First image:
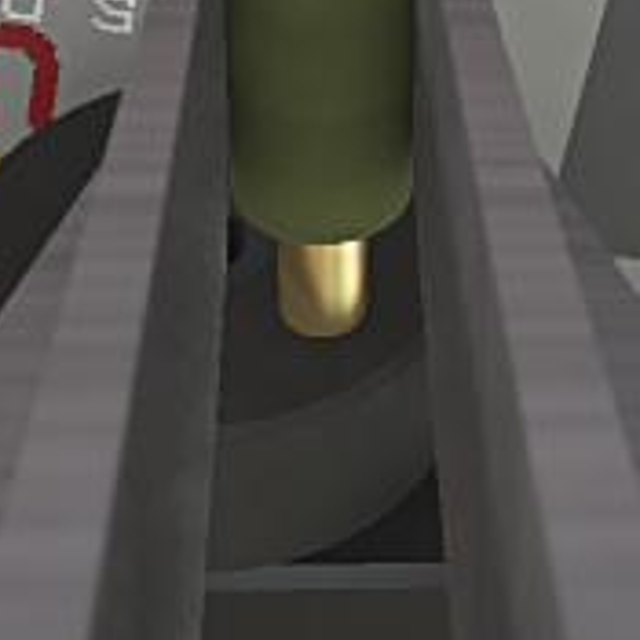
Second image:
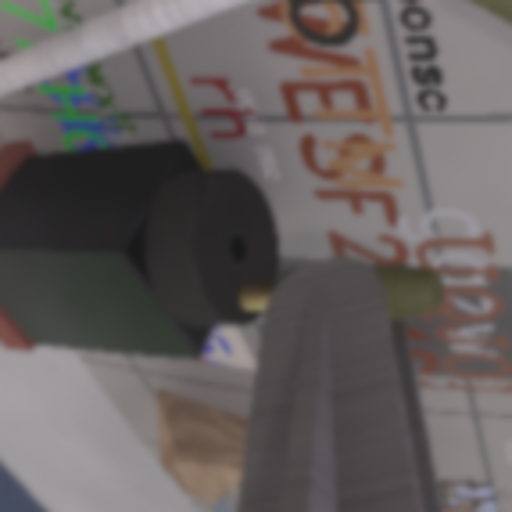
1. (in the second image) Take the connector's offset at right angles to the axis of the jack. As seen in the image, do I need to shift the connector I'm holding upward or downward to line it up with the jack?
upward
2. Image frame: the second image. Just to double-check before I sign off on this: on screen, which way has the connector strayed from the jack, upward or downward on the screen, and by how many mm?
Downward, 10.4 mm
